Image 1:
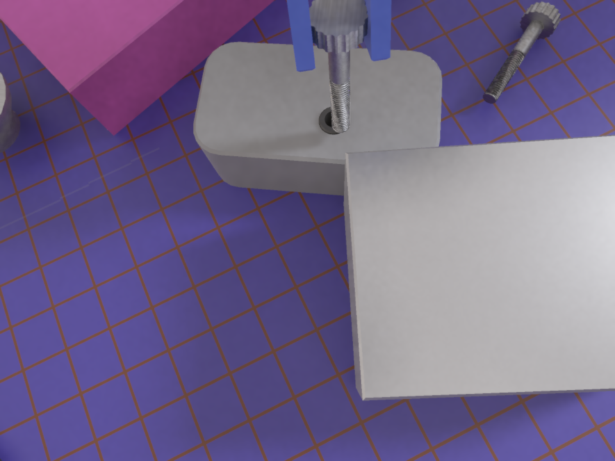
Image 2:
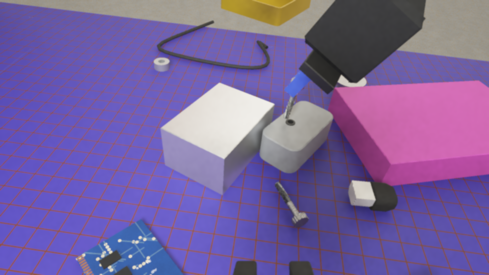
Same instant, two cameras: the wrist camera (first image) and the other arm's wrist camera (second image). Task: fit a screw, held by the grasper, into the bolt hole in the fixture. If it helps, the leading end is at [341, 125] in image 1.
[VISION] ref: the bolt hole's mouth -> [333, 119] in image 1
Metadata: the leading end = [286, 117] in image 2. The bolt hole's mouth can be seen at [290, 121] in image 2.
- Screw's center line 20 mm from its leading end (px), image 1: [339, 76]
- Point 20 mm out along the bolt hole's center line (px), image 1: [332, 78]
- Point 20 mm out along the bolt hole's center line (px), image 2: [294, 103]
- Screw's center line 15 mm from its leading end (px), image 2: [290, 104]
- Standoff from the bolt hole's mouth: 4 mm
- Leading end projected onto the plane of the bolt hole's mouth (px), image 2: [285, 121]
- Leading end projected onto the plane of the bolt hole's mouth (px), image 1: [340, 132]
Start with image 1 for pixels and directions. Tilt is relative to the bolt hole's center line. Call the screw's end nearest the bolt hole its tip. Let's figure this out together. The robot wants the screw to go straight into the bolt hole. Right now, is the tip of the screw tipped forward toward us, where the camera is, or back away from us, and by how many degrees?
Forward toward us, 6 degrees.
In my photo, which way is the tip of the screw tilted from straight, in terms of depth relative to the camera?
Toward the camera
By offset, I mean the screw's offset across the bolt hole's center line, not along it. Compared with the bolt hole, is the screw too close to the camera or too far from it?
Too close
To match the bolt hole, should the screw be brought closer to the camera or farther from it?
Farther
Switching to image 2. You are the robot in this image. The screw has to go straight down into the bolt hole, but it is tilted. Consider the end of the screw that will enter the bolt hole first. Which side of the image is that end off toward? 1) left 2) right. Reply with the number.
1
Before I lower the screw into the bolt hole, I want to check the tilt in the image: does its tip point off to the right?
No
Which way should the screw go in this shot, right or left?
It should go right.
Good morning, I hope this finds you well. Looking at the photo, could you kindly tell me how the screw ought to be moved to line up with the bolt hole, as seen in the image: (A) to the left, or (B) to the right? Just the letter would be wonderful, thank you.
B
